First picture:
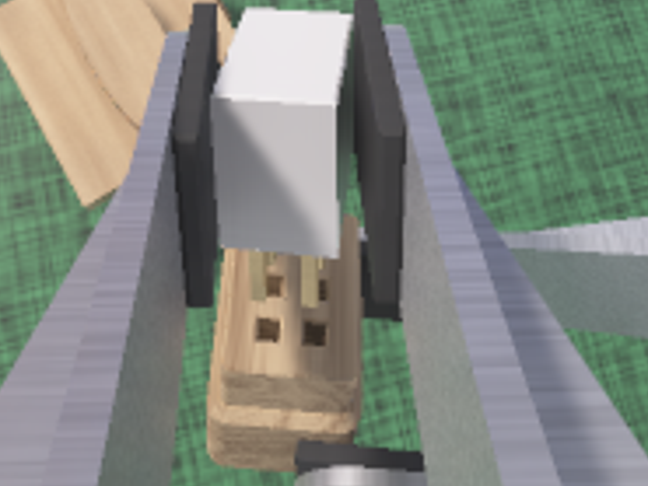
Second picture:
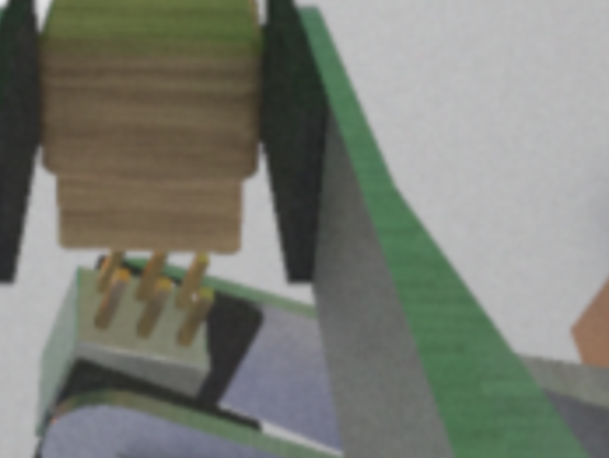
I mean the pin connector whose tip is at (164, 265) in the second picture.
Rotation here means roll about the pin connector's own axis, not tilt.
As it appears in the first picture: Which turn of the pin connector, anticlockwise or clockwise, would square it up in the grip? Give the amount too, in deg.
10 deg anticlockwise
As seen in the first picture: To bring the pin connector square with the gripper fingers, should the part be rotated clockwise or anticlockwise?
Anticlockwise
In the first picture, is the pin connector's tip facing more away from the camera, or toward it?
Away
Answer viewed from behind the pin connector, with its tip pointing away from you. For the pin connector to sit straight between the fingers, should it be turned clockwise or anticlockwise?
Anticlockwise
